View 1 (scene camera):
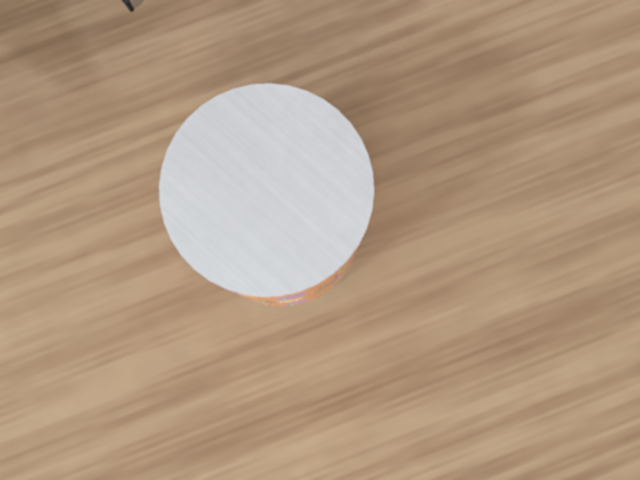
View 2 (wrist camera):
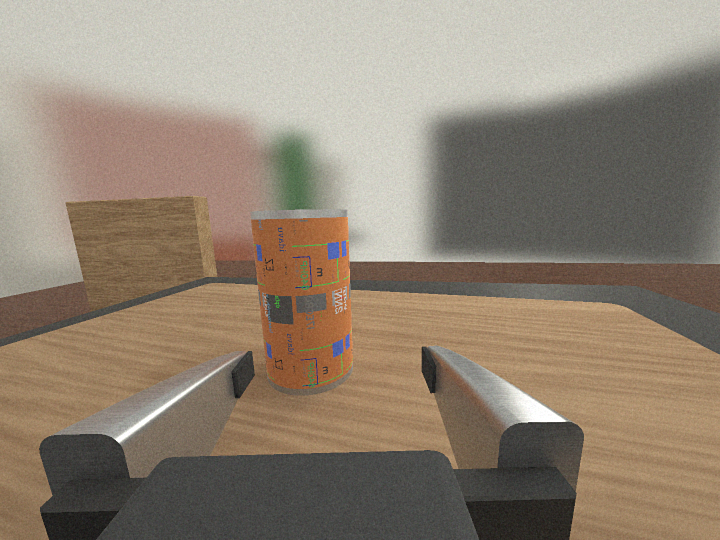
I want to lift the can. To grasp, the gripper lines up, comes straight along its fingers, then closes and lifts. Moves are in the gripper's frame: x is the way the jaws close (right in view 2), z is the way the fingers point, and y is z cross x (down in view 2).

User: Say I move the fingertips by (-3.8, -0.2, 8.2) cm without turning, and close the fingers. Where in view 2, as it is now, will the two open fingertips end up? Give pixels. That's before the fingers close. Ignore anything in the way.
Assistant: (243, 298) and (339, 295)

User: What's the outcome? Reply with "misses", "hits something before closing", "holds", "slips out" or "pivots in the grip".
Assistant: hits something before closing
